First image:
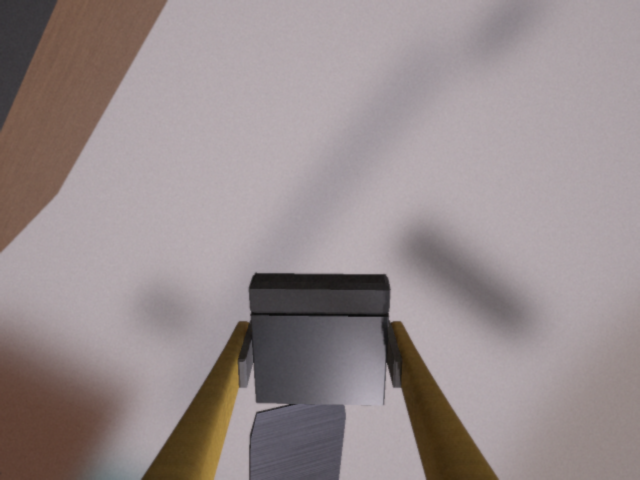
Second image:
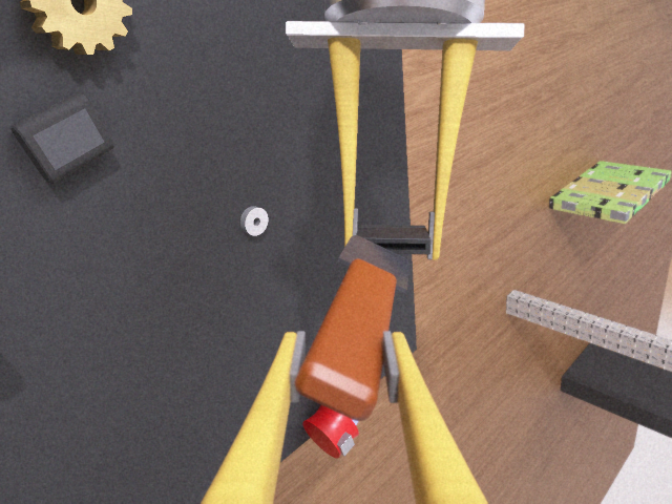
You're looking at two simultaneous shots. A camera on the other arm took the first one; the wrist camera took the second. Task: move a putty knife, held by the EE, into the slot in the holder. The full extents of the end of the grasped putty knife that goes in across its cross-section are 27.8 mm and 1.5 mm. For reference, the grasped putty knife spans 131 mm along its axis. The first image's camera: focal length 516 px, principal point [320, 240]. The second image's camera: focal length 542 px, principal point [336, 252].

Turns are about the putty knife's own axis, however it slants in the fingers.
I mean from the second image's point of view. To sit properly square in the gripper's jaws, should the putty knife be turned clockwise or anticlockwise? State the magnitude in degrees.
24° anticlockwise
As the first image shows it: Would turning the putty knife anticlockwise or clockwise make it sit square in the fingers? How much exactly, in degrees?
24° clockwise
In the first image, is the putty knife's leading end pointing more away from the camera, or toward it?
toward
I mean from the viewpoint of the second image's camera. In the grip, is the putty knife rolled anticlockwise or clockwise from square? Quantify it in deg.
24° clockwise
